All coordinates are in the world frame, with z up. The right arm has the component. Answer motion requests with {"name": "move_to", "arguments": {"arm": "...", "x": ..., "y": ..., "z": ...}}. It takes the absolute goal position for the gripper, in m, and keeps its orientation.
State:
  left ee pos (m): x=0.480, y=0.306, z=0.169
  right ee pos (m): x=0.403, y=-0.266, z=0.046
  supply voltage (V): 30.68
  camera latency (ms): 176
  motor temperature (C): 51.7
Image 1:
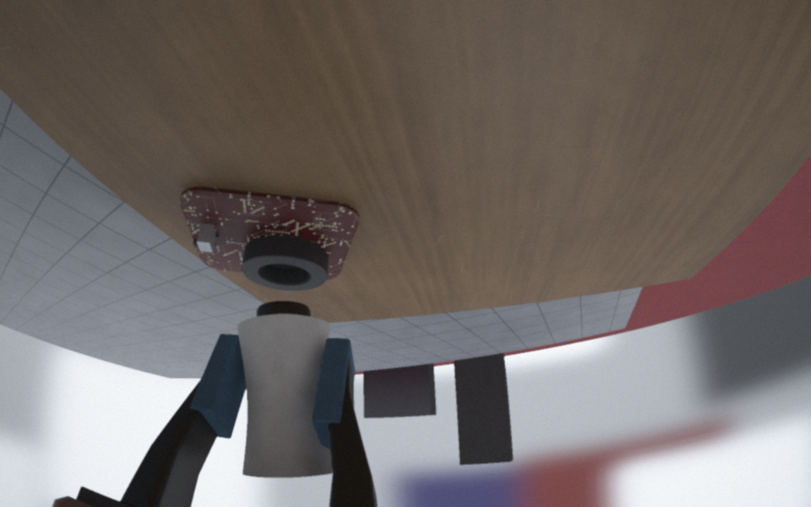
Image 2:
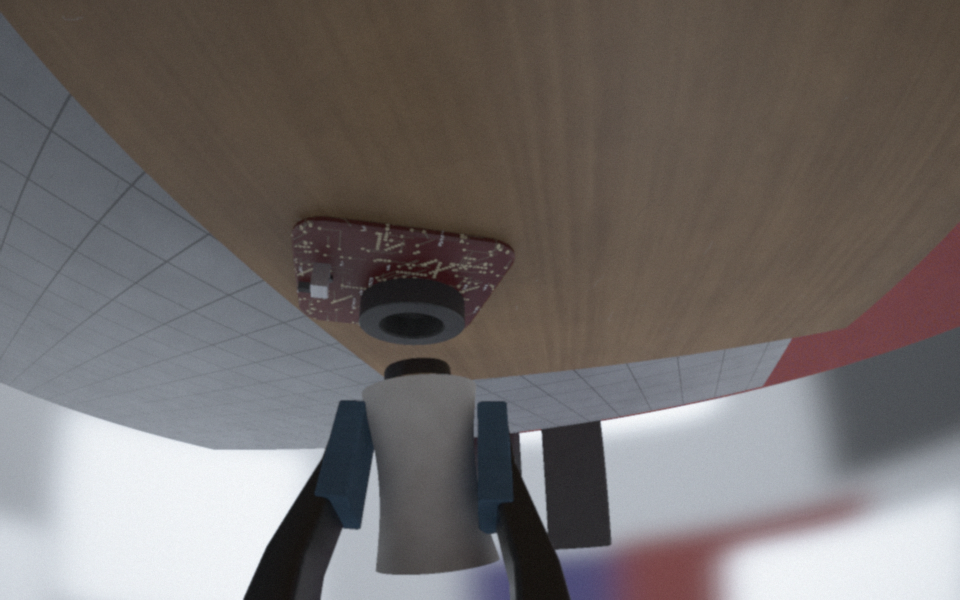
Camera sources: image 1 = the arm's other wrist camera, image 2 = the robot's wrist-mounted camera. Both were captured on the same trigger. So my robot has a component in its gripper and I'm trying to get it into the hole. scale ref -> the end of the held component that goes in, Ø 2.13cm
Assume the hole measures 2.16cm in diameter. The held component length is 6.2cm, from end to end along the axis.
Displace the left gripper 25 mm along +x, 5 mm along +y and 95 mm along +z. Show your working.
Now at x=0.480, y=0.306, z=0.169
Move by x=0.025, y=0.005, z=0.095
x: 0.480 + 0.025 = 0.505
y: 0.306 + 0.005 = 0.311
z: 0.169 + 0.095 = 0.264
Answer: {"name": "move_to", "arguments": {"arm": "left", "x": 0.505, "y": 0.311, "z": 0.264}}
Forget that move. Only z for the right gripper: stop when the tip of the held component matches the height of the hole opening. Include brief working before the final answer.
Now at x=0.403, y=-0.266, z=0.046
Move by x=0.000, y=0.000, z=-0.017
x: 0.403 + 0.000 = 0.403
y: -0.266 + 0.000 = -0.266
z: 0.046 - 0.017 = 0.029
Answer: {"name": "move_to", "arguments": {"arm": "right", "x": 0.403, "y": -0.266, "z": 0.029}}
